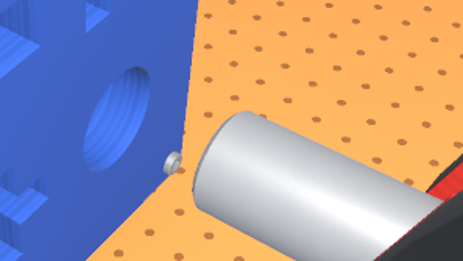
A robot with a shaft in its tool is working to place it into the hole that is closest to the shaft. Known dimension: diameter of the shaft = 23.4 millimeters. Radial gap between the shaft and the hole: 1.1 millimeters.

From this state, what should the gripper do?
Shift the shaft 2.6 mm down in the image and 1.4 mm towards the camera. Then push it straight in.
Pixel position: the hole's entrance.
(117, 120)
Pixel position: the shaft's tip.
(219, 158)
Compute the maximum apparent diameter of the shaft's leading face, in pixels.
97 px
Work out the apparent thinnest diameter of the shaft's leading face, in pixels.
33 px
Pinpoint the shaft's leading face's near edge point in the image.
(204, 150)
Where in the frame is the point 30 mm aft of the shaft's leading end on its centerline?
(343, 220)
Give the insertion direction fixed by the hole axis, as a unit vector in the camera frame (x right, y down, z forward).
[-0.78, -0.49, 0.39]
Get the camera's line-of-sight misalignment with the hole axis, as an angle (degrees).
65 degrees
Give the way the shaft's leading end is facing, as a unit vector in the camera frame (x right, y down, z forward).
[-0.77, -0.48, 0.42]
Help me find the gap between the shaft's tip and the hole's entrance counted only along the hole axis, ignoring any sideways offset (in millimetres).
25.1 mm
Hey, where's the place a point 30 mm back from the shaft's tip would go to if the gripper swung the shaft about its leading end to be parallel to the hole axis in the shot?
(344, 221)
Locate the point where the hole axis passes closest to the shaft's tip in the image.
(211, 168)
